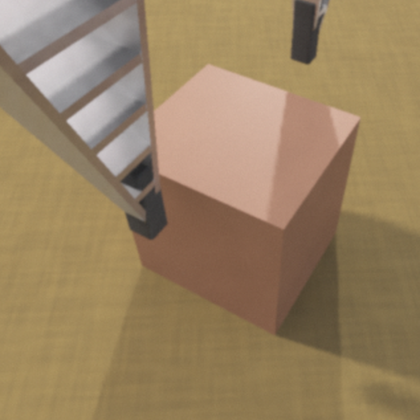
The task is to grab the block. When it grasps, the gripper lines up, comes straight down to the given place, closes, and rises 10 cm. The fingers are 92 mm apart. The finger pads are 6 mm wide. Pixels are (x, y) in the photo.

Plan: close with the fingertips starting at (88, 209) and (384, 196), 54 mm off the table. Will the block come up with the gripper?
No.
